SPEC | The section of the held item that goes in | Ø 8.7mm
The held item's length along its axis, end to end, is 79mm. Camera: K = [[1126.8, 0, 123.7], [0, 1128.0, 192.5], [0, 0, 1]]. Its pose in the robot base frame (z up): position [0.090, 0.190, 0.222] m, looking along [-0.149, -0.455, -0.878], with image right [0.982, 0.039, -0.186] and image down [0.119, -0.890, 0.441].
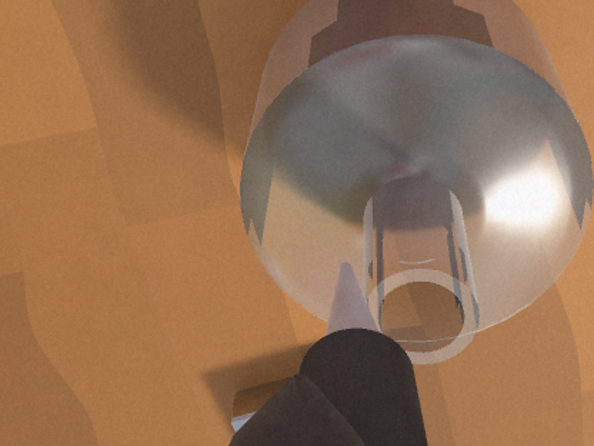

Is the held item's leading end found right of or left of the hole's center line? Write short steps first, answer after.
Tip at (345, 267), hole at (420, 317)
Gap along the axis ≈ 3.3 mm
Pushed straight in, it lands at (345, 256)
Its miss has a component of 73.0 px left
Scale that way ≈ 7.26 px/mm
Offset = 73.0 / 7.26 = 10.1 mm
So: left
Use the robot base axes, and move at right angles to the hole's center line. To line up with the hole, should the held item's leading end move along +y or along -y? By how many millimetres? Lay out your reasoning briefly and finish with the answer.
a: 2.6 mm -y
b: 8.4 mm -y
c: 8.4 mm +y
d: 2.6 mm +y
Move right ≈ 10.1 mm, along [0.99, 0.17, 0.00]
Move farther from the camera ≈ 10.2 mm, along [0.17, -0.99, 0.00]
y: 10.1 × 0.17 + 10.2 × -0.99 = -8.4 mm
So: b
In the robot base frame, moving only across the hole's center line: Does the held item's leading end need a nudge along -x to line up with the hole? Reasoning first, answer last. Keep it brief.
Move right ≈ 10.1 mm, along [0.99, 0.17, 0.00]
Move farther from the camera ≈ 10.2 mm, along [0.17, -0.99, 0.00]
x: 10.1 × 0.99 + 10.2 × 0.17 = 11.7 mm
So: no
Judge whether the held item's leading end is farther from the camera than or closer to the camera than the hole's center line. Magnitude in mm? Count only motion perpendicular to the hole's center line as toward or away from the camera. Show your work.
Tip at (345, 267), hole at (420, 317)
Gap along the axis ≈ 3.3 mm
Pushed straight in, it lands at (345, 256)
Its miss has a component of 62.3 px closer to the camera
Scale that way ≈ 6.1 px/mm
Offset = 62.3 / 6.1 = 10.2 mm
So: closer, 10.2 mm
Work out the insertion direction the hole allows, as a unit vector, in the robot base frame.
[0.00, 0.00, -1.00]
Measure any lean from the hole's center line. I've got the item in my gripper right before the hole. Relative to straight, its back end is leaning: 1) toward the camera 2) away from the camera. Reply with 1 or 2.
1
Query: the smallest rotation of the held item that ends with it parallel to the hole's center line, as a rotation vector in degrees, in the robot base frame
[6, -2, 0]
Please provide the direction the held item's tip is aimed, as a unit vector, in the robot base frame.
[-0.04, -0.10, -0.99]
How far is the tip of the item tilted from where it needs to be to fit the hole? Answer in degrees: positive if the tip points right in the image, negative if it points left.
-3°
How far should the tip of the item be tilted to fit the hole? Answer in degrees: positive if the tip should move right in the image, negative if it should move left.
+3°
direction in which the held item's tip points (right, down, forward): [0.14, -0.36, 0.92]
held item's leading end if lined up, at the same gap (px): (421, 330)
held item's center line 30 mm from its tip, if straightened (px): (341, 398)
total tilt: 6°
